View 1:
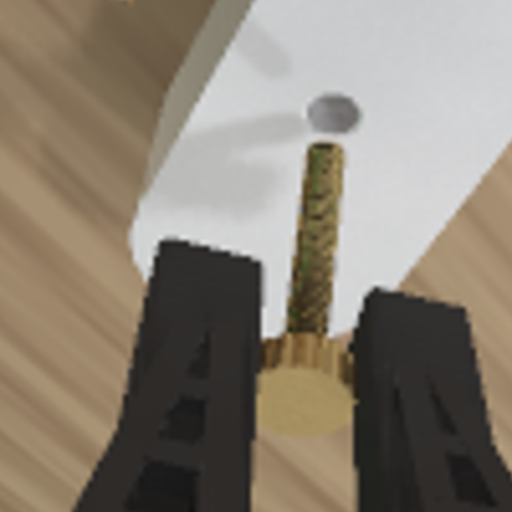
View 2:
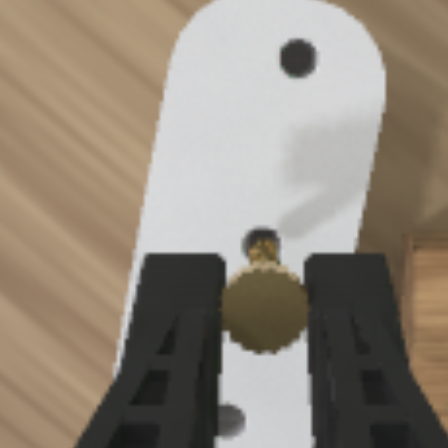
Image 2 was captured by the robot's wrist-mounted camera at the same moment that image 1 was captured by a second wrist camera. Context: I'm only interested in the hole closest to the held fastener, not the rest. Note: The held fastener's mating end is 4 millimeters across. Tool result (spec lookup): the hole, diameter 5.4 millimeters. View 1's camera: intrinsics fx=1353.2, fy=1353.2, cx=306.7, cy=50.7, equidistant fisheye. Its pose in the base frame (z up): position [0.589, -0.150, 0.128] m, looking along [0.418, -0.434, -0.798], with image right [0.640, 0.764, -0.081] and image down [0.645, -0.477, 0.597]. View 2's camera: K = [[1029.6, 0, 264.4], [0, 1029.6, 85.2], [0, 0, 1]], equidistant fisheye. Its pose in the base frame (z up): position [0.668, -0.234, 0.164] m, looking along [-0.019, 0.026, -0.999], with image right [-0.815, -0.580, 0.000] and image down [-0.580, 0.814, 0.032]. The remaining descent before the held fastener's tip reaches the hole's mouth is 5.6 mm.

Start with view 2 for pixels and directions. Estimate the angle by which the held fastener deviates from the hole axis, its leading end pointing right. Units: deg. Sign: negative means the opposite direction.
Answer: -0.1
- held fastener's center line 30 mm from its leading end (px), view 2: x=264, y=307
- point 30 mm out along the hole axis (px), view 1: x=309, y=338
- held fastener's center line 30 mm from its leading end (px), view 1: x=300, y=388
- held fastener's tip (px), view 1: x=325, y=153
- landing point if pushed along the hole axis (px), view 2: x=264, y=244
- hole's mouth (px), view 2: x=262, y=246

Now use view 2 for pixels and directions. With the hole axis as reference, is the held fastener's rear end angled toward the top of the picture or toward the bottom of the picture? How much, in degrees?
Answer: down, 0.4°
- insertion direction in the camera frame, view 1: [0.08, -0.60, 0.80]

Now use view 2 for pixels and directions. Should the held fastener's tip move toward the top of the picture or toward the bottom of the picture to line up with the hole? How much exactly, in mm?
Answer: down, 0.2 mm
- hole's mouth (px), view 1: x=332, y=116
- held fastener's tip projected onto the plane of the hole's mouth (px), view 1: x=329, y=117
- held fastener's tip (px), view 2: x=264, y=252
